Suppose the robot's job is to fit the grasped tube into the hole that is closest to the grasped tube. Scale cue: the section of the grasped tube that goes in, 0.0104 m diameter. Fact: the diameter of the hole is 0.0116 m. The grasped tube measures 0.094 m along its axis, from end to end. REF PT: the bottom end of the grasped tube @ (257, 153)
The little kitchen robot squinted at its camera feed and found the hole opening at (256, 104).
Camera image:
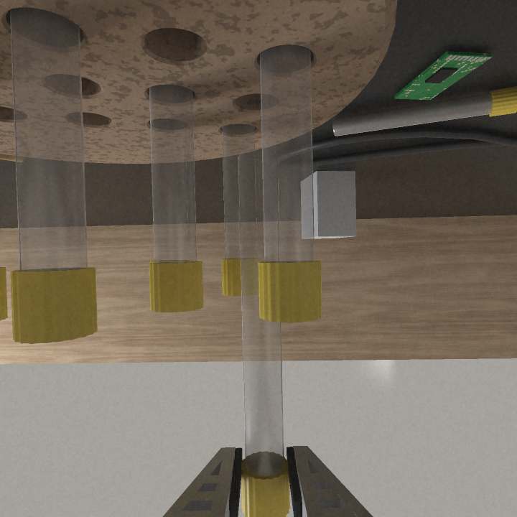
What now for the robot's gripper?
It's lined up and straight, so push it straight in.
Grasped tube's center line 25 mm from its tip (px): (259, 248)
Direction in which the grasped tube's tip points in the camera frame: [-0.02, -1.00, -0.02]
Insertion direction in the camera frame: [-0.02, -1.00, -0.02]
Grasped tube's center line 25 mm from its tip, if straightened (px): (259, 248)
